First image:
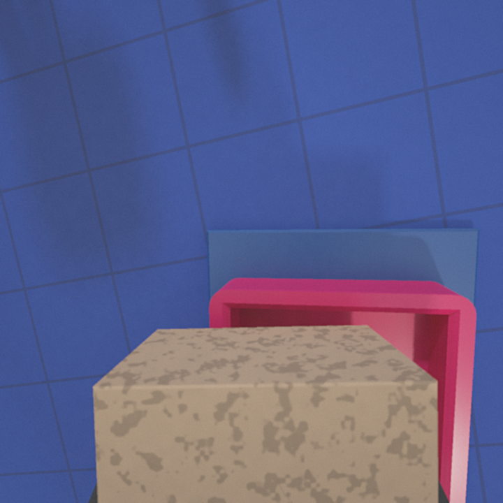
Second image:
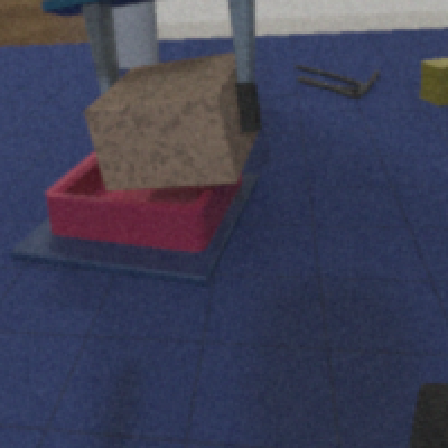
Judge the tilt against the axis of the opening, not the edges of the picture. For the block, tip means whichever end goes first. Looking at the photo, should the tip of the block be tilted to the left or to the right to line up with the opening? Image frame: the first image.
To the right.

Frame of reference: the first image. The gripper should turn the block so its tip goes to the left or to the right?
So the tip goes to the right.

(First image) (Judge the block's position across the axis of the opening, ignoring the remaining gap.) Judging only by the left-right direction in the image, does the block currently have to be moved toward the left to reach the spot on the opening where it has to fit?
No

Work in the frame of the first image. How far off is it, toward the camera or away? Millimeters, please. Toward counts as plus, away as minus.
-2.8 mm

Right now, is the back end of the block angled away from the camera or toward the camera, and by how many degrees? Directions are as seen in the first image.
Toward the camera, 5 degrees

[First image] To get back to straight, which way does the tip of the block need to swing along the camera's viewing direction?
Toward the camera
